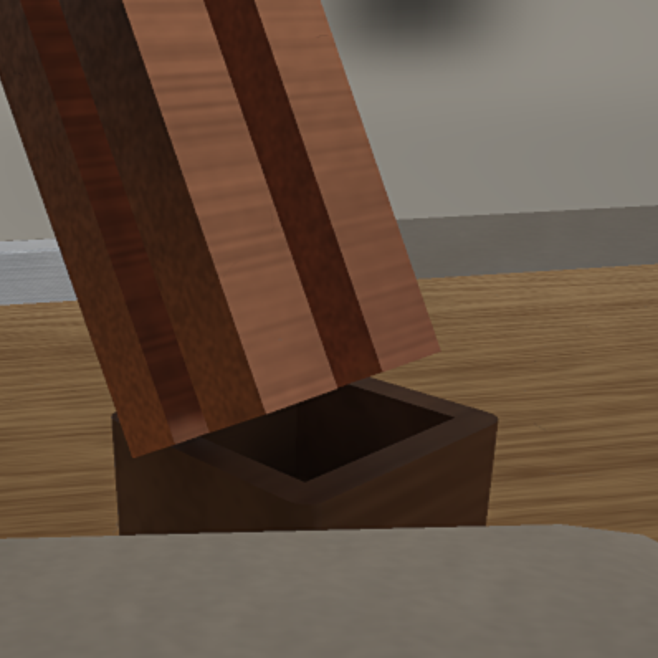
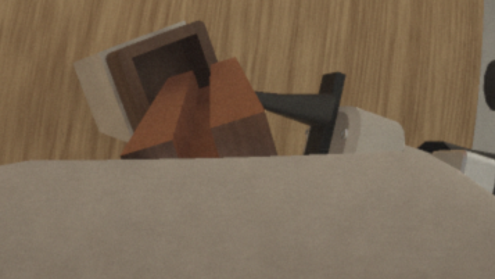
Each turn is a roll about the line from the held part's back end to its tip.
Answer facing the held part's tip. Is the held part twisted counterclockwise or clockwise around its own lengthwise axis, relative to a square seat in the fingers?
Clockwise
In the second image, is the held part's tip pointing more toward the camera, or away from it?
Away
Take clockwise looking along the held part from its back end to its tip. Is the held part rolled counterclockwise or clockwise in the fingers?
Counterclockwise
